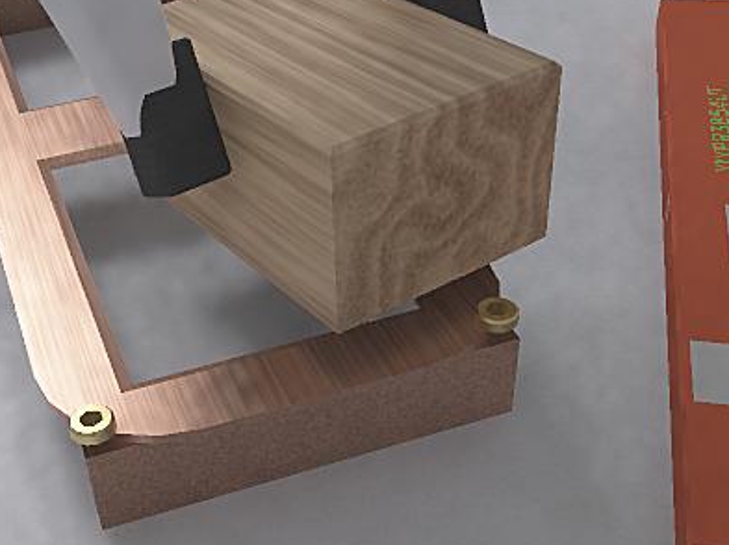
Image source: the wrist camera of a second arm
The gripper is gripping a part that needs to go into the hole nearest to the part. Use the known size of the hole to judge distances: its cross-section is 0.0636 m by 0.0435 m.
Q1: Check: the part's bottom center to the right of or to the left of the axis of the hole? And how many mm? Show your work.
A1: Bottom at (325, 208), hole at (216, 226)
Gap along the axis ≈ 2.6 mm
Pushed straight in, it lands at (326, 222)
Its miss has a component of 110.2 px right
Scale that way ≈ 6.19 px/mm
Offset = 110.2 / 6.19 = 17.8 mm
Answer: Right, 17.8 mm

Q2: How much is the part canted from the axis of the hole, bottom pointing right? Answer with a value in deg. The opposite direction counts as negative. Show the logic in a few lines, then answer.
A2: Bottom at (325, 208)
20 mm back along its center line: (320, 90)
If it were straight, that would be at (322, 93)
The difference has a component of 1.7 px left
At about 6.76 px/mm, that's 1.7 / 6.76 = 0.3 mm
Its rear end leans asin(0.3 / 20) = 1° that way, so its bottom points right
Answer: 1

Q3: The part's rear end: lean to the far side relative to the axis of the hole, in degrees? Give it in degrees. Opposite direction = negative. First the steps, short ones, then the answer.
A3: Bottom at (325, 208)
20 mm back along its center line: (320, 90)
If it were straight, that would be at (322, 93)
The difference has a component of 2.8 px to the far side
At about 3.17 px/mm, that's 2.8 / 3.17 = 0.9 mm
Its rear end leans asin(0.9 / 20) = 3° that way, so its bottom points to the near side
Answer: 3

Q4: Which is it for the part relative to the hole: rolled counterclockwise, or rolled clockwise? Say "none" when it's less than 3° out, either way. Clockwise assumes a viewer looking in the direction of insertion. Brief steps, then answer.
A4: Across its bottom, its midline runs from (229, 248) to (414, 171)
Matched to the hole, that would run from (216, 234) to (430, 183)
So it's rolled about 15° counterclockwise
Answer: Counterclockwise

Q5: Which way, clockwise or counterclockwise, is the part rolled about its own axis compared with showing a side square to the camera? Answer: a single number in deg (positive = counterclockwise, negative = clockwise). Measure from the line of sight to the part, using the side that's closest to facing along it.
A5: 35
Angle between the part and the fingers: 24°
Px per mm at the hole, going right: 6.2
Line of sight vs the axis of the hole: 57°
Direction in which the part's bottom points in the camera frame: [0.08, 0.78, 0.62]
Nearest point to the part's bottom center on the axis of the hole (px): (214, 212)
